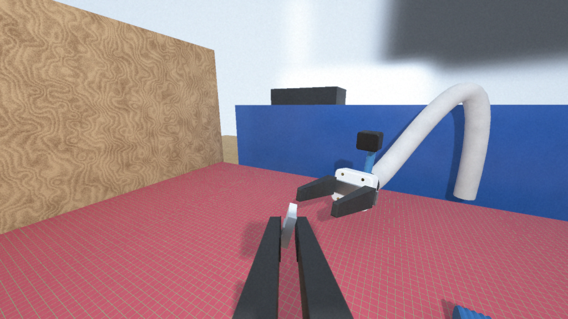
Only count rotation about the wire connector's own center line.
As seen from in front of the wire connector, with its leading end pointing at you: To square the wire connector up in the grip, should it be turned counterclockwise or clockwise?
clockwise
